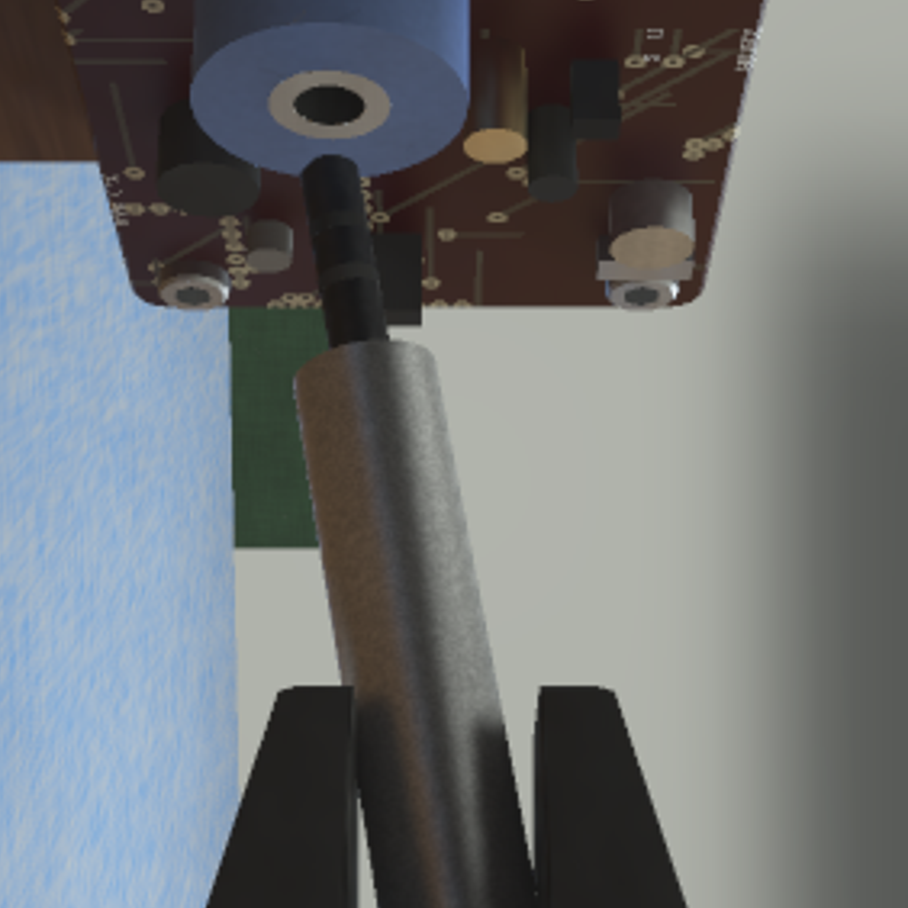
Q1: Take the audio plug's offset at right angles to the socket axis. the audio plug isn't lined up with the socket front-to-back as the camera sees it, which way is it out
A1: back, away from the camera
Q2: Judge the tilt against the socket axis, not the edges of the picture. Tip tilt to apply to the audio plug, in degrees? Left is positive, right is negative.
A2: -10°
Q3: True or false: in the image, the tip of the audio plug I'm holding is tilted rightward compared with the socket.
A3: False
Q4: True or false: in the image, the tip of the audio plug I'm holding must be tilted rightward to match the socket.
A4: True
